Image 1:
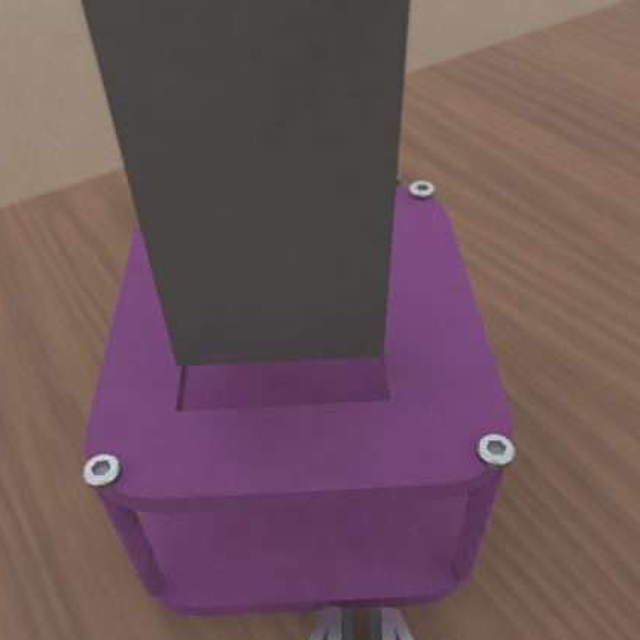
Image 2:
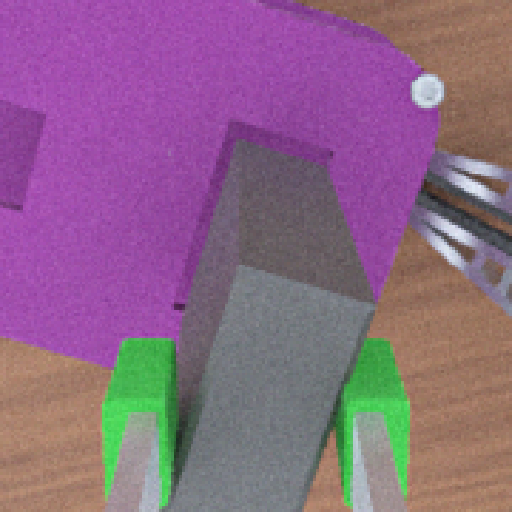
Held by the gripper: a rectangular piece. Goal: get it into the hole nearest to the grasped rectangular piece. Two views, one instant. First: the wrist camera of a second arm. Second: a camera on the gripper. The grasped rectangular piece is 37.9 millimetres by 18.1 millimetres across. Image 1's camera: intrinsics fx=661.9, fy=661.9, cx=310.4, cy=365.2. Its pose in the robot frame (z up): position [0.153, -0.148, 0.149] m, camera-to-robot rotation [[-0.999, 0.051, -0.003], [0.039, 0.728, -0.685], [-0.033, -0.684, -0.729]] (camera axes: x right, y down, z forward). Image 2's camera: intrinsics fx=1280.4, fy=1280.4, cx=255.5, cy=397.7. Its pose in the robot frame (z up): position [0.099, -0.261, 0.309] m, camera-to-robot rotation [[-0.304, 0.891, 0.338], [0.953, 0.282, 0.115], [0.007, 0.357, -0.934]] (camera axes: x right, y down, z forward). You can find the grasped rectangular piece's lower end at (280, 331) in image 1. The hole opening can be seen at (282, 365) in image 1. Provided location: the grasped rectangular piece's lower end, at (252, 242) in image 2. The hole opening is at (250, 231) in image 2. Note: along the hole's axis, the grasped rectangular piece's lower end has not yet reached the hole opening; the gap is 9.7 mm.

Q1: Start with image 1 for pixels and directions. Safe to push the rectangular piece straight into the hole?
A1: Yes. It's lined up and straight, so guide it straight in.
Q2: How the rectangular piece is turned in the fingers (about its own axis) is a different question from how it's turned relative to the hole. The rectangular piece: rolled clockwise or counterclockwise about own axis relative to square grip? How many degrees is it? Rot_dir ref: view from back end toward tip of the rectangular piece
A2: Clockwise, 18°
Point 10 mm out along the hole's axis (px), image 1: (279, 329)
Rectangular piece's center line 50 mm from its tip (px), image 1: (257, 72)
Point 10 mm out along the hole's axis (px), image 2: (251, 243)
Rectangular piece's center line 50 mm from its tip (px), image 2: (256, 316)
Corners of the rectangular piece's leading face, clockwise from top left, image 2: (241, 145), (318, 169), (263, 335), (189, 312)
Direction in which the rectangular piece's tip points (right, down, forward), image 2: [-0.02, -0.35, 0.93]
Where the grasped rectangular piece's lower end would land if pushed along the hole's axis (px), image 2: (252, 231)
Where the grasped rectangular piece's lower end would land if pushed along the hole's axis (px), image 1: (283, 365)
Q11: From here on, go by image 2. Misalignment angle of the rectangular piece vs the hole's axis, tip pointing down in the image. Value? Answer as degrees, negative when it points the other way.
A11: 0
